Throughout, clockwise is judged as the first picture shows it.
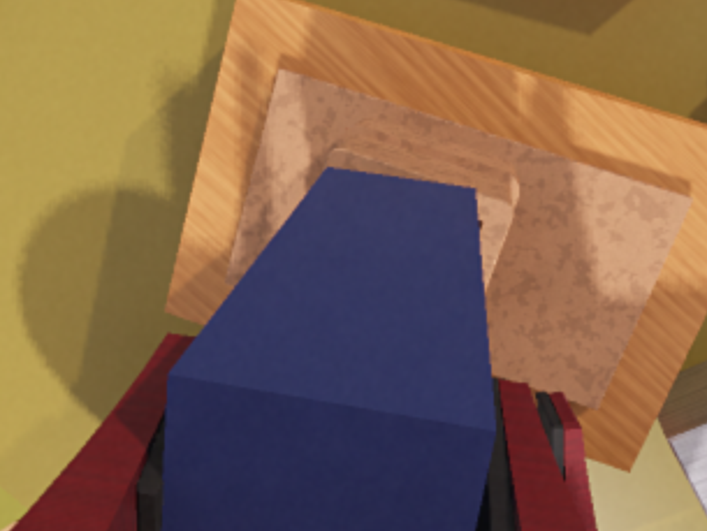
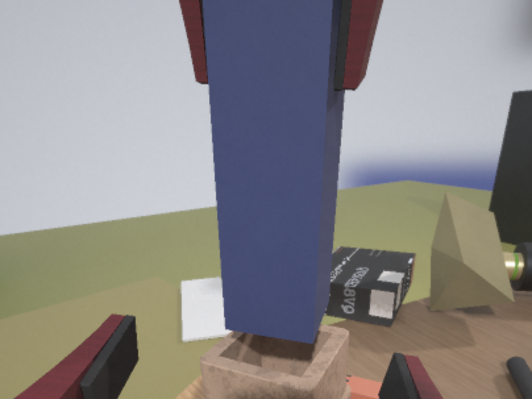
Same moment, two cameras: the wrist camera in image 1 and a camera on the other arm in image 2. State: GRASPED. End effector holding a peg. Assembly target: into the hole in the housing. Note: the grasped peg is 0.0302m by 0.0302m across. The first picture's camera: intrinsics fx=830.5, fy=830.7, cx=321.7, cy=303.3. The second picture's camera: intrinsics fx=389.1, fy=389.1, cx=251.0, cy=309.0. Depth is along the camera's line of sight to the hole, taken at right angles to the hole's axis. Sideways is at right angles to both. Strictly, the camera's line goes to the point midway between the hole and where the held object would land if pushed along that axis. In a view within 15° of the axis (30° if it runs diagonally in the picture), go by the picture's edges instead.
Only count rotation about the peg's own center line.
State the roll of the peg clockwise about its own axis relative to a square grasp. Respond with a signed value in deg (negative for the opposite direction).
0
